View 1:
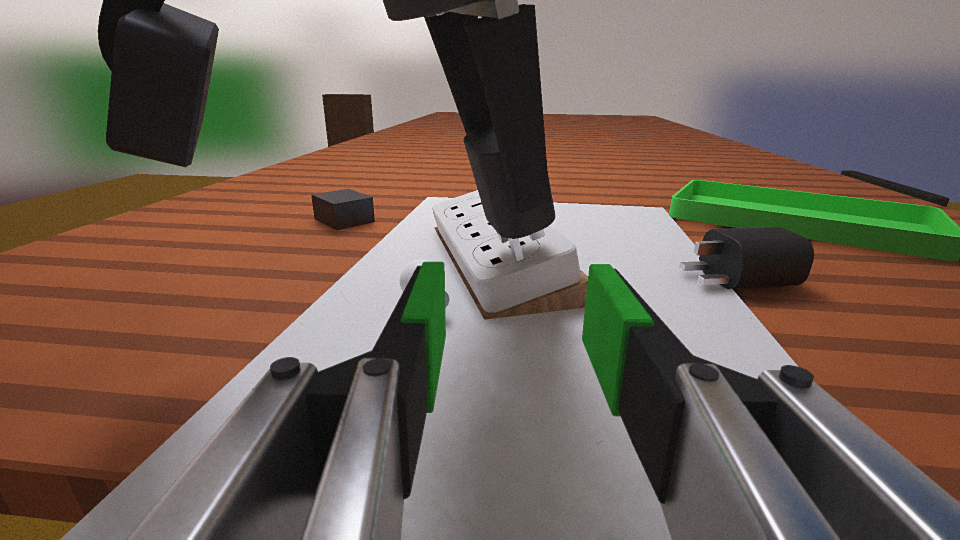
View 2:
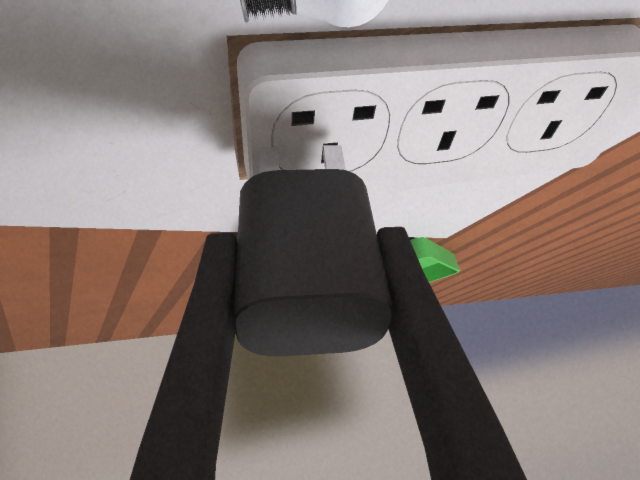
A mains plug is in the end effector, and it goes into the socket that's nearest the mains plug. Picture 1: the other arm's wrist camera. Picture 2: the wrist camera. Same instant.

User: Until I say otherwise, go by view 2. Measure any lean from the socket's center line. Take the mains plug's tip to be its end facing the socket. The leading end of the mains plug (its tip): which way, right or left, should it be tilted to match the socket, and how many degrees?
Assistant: Left, 8°

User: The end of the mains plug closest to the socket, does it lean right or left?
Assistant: It leans right.

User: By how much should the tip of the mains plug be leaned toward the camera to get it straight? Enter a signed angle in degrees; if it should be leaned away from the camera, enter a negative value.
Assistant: 6°

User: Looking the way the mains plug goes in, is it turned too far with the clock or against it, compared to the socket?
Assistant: Against it

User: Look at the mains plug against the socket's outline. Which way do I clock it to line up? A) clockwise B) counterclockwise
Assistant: A

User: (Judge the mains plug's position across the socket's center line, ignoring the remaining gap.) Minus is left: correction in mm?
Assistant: 14 mm

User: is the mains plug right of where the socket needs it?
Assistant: no

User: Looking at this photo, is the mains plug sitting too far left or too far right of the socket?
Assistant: It's sitting too far left.

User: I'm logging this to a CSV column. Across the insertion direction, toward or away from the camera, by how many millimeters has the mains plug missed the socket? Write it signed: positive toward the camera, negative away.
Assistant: -6
